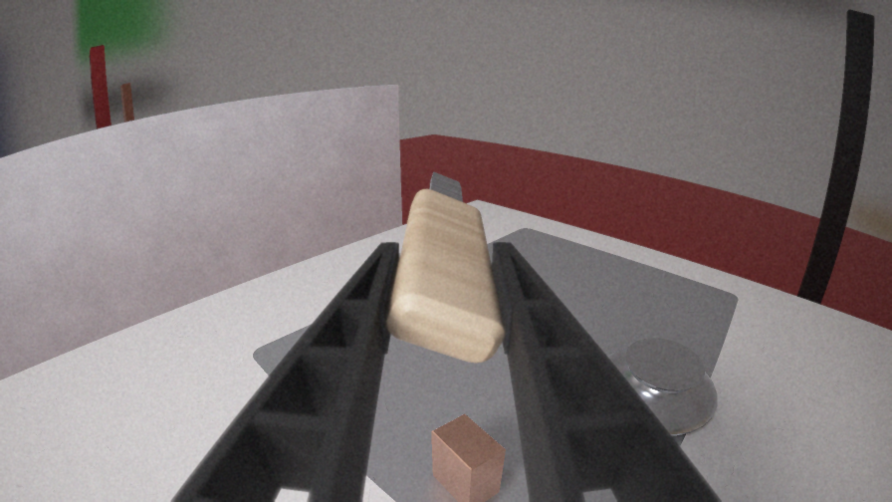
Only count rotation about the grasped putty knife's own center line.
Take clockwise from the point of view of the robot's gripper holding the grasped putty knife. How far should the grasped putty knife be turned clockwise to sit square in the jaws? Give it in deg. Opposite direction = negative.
-23
